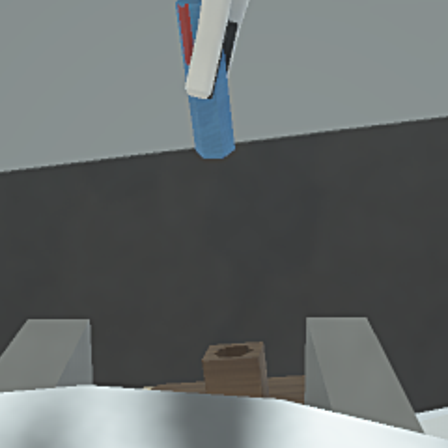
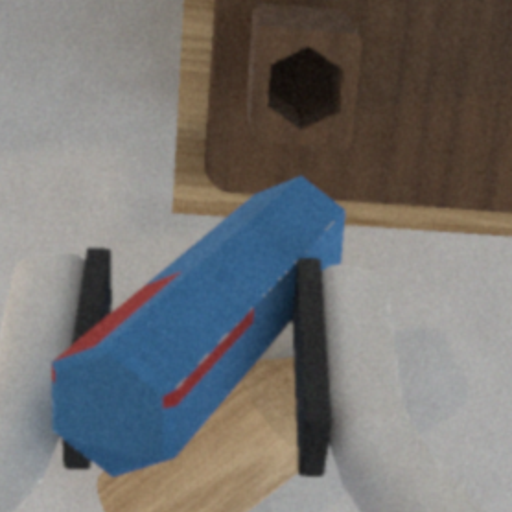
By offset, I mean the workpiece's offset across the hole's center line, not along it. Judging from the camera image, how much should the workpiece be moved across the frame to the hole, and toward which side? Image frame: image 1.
2 mm toward the left
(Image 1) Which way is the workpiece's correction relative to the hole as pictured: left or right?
Left
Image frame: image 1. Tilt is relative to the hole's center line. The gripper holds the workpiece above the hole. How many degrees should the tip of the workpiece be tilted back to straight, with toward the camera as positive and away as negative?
+22°
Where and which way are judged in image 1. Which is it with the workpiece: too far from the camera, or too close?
Too close to the camera, 5 mm.
